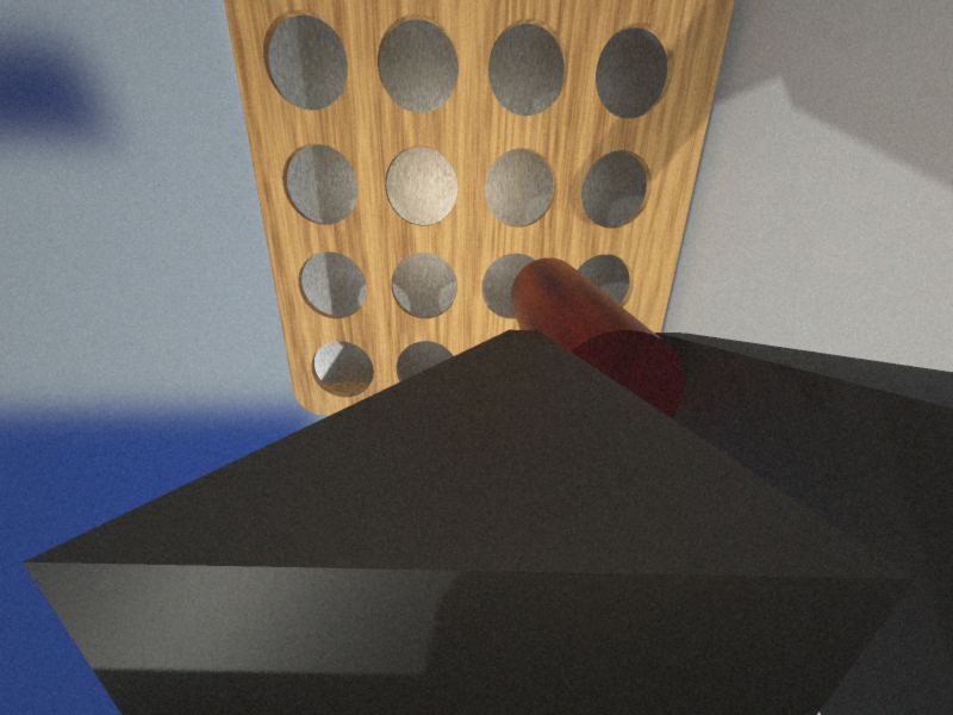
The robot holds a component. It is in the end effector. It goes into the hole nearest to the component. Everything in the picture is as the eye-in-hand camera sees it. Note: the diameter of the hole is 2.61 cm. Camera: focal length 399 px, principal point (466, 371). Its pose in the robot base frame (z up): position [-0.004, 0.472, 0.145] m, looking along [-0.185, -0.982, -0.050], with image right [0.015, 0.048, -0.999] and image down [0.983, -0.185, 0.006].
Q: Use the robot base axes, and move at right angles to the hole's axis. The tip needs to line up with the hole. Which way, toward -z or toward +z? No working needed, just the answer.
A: +z
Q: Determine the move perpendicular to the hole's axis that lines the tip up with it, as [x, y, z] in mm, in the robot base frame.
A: [3.3, -2.3, 5.5]
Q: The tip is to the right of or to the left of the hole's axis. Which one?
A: right
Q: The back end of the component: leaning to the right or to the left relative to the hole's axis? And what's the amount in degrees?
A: left, 3°
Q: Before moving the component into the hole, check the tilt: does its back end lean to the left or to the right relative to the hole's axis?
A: left
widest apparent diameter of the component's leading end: 74 px
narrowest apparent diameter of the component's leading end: 68 px
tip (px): (546, 294)
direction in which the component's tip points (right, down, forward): [0.01, -0.42, 0.91]
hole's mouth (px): (514, 287)
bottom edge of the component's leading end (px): (543, 328)
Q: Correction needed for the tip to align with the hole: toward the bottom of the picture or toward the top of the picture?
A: down
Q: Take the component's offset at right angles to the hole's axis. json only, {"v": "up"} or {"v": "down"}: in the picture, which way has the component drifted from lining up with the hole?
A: {"v": "up"}
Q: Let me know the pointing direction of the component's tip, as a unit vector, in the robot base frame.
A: [-0.58, -0.81, -0.06]
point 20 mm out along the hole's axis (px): (523, 299)
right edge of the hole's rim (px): (546, 286)
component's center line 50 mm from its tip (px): (586, 353)
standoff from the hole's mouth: 30 mm
